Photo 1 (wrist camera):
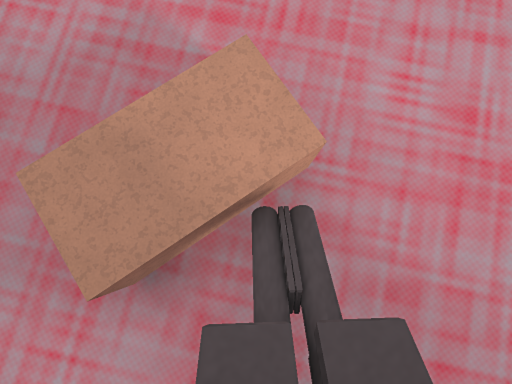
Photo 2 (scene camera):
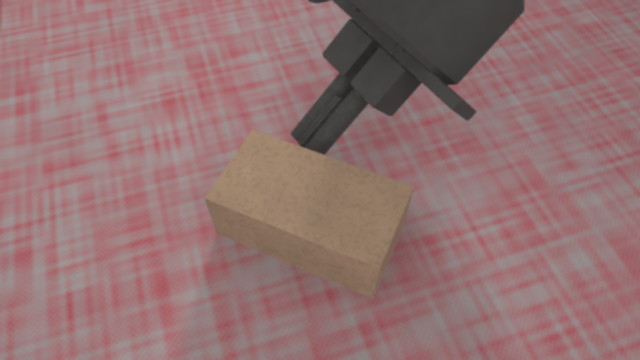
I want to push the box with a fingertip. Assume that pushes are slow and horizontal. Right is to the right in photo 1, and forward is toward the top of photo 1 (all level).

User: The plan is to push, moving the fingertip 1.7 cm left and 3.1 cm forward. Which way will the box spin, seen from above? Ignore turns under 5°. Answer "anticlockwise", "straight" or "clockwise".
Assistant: anticlockwise
